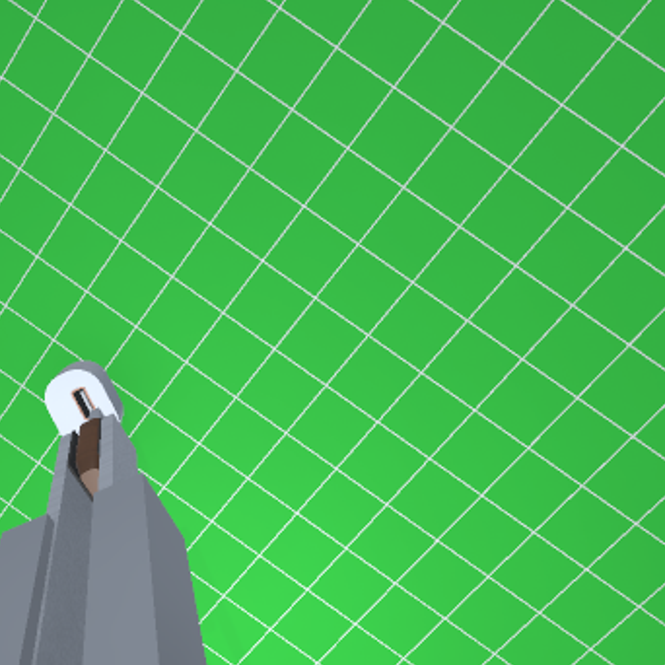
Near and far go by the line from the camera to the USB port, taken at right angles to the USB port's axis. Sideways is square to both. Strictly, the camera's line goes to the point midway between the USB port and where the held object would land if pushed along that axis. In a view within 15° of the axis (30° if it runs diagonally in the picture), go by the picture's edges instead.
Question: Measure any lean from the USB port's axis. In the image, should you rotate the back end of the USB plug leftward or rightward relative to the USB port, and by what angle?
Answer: Leftward, 11.5°
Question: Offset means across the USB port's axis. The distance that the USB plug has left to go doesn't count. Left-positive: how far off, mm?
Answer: -9.3 mm
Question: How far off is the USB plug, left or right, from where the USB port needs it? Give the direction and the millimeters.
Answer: 9.3 mm right
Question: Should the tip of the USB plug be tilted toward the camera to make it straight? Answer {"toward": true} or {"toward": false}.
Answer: {"toward": false}
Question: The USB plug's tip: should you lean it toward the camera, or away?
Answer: away
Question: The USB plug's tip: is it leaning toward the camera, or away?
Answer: toward
